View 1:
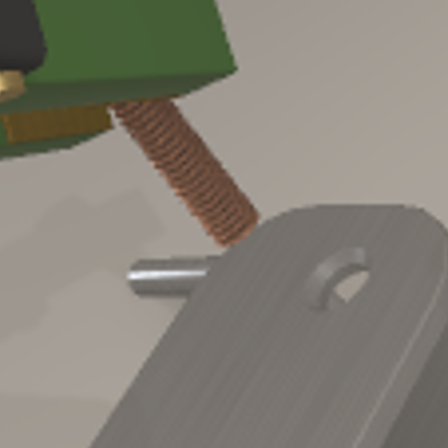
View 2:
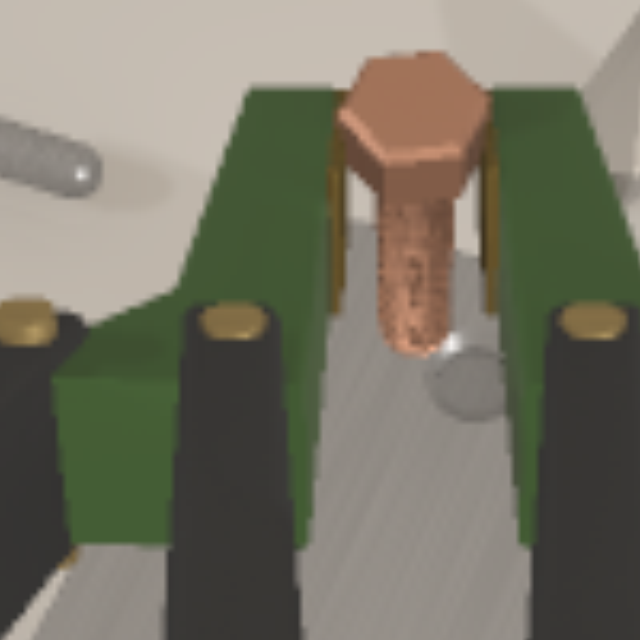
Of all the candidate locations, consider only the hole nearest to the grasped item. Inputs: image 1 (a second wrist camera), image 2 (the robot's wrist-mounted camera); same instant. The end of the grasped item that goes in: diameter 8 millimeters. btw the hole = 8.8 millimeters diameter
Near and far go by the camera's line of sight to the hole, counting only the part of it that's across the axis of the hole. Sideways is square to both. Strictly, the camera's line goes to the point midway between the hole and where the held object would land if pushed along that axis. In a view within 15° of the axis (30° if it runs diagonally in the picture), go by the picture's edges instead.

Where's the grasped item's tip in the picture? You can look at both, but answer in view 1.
(238, 229)

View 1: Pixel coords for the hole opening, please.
(336, 279)

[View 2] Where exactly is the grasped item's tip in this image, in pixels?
(414, 327)

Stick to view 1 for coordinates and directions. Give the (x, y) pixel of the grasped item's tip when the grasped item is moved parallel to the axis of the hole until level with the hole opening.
(298, 291)

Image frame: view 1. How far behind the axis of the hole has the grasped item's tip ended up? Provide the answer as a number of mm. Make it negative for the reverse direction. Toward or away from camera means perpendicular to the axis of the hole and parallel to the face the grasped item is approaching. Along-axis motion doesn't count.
+5

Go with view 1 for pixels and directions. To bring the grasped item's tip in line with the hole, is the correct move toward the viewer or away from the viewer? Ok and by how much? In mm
Toward, 5 mm

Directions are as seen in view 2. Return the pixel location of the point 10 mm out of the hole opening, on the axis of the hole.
(477, 342)

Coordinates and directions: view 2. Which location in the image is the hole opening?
(475, 374)

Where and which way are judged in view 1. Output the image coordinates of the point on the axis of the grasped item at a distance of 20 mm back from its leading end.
(155, 123)

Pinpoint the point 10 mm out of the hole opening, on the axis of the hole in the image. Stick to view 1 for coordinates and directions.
(296, 235)

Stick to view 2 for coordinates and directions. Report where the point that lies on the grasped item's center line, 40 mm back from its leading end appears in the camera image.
(414, 114)

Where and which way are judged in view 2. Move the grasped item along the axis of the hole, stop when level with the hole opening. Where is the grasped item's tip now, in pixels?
(415, 376)

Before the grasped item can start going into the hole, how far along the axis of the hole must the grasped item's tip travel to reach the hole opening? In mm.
15 mm

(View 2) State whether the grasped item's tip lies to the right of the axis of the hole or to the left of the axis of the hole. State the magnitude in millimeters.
Left, 7 mm

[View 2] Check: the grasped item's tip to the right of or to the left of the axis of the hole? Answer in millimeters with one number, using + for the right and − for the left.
-7
